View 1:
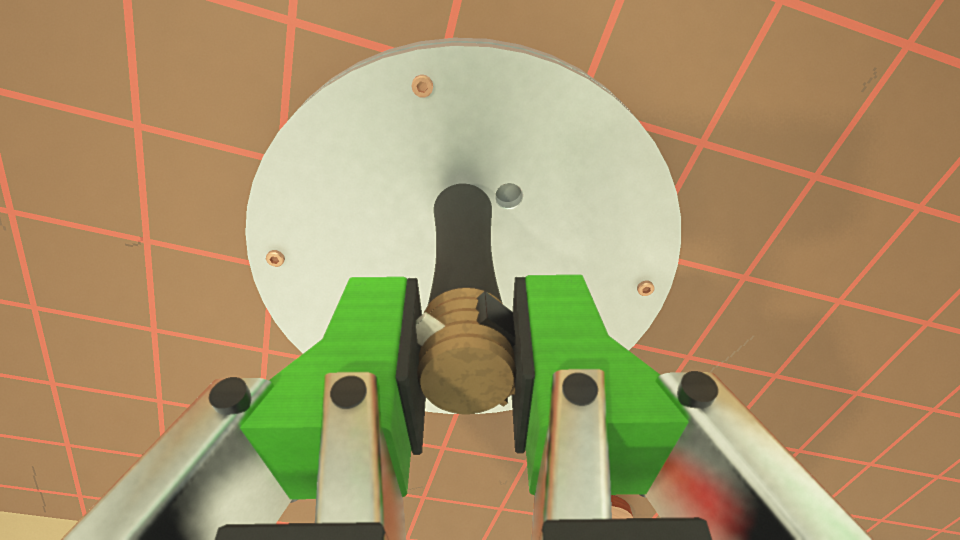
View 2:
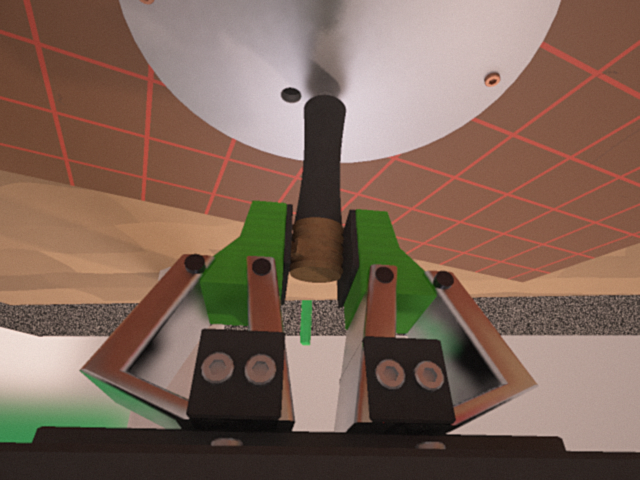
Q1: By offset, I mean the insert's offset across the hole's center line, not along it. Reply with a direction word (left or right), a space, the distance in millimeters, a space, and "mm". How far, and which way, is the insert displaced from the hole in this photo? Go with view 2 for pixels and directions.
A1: right 12.1 mm

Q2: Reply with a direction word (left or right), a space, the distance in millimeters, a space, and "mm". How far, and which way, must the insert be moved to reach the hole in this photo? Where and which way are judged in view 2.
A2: left 12.1 mm

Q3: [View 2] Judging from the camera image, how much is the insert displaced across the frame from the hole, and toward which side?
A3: 12.1 mm toward the right
